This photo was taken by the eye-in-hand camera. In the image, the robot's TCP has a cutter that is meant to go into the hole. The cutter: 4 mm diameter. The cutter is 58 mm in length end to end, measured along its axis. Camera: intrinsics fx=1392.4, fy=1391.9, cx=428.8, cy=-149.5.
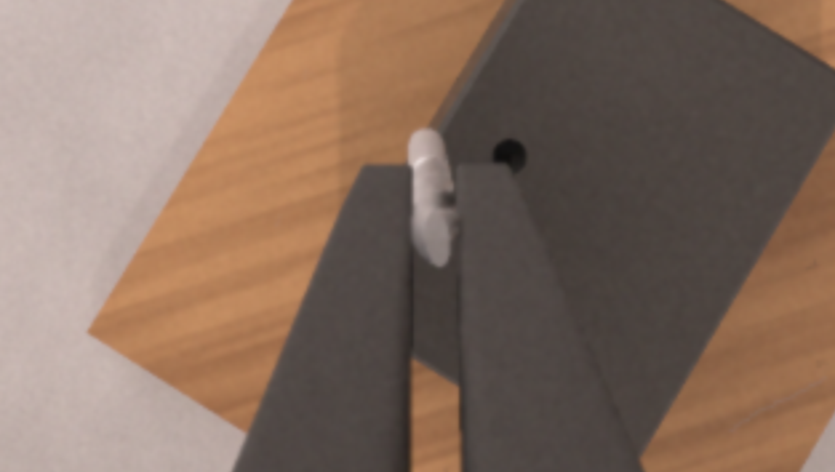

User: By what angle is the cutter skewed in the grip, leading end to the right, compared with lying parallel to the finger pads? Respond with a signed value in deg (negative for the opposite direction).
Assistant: -1
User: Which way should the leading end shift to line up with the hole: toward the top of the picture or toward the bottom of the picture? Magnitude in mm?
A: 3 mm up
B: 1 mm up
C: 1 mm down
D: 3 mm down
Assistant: D
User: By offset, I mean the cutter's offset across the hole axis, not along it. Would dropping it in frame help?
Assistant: Yes
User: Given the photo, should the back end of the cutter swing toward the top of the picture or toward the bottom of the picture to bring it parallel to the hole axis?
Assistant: Down
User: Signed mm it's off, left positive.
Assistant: 10 mm
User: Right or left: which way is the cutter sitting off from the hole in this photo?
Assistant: left
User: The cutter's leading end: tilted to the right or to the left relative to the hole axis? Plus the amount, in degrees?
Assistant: Left, 1 deg
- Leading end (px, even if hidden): (426, 146)
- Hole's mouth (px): (509, 156)
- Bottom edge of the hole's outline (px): (509, 174)
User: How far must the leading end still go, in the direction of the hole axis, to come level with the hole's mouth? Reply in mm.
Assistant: Can't tell exactly when looking along the axis: roughly 9 to 28 mm. A side view would help.
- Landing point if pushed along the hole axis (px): (426, 131)
